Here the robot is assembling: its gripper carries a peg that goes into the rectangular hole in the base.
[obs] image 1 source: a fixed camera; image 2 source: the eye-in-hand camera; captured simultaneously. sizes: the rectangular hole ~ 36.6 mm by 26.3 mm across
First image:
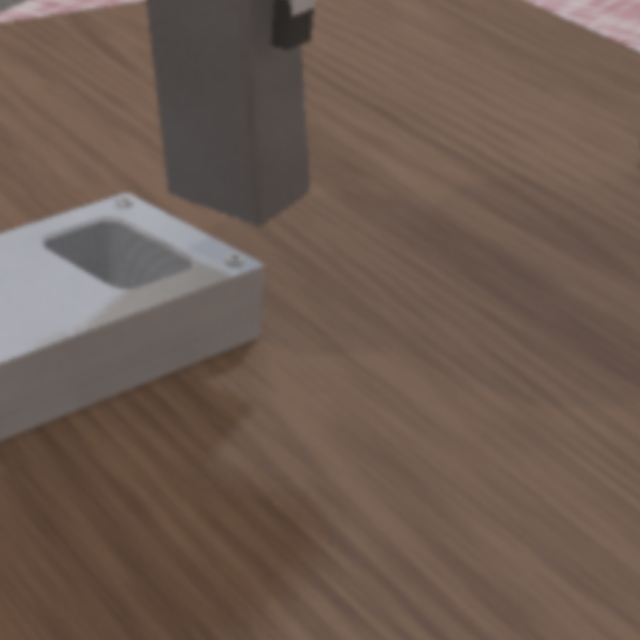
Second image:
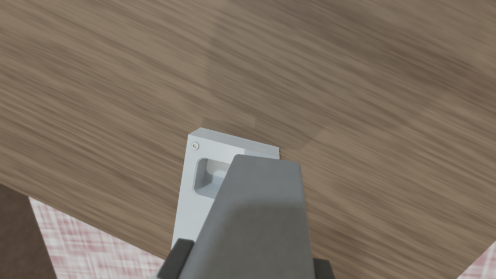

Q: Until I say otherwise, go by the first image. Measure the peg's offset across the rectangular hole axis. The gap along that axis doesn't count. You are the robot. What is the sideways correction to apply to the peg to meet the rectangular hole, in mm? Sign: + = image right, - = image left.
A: -31.1 mm
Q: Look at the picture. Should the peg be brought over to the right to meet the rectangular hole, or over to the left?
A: left
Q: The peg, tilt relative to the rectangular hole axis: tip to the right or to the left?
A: right
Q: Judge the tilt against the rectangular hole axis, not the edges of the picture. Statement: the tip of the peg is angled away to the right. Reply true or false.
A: true
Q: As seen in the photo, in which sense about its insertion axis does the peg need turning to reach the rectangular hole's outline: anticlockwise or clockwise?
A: clockwise
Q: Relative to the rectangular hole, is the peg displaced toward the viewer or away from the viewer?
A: Toward the viewer
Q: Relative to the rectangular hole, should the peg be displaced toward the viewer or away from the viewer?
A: Away from the viewer
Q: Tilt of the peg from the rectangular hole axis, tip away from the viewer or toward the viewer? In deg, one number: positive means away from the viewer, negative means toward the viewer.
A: 7
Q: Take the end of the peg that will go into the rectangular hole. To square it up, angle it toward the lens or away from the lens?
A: Toward the lens
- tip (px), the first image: (238, 193)
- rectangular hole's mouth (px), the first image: (117, 251)
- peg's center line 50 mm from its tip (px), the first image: (223, 17)
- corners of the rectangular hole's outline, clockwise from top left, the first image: (35, 239), (111, 214), (200, 262), (122, 290)
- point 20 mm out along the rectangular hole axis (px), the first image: (118, 182)
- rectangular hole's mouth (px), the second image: (223, 183)
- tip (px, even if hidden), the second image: (265, 175)
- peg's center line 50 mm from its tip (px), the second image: (249, 275)
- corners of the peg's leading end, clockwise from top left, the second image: (236, 154), (298, 162), (292, 195), (235, 186)
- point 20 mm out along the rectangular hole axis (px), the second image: (214, 200)
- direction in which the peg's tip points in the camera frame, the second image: [0.16, -0.41, 0.90]
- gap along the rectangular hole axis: 19.1 mm
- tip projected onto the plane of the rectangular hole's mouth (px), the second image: (266, 161)
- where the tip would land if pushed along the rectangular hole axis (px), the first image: (235, 259)
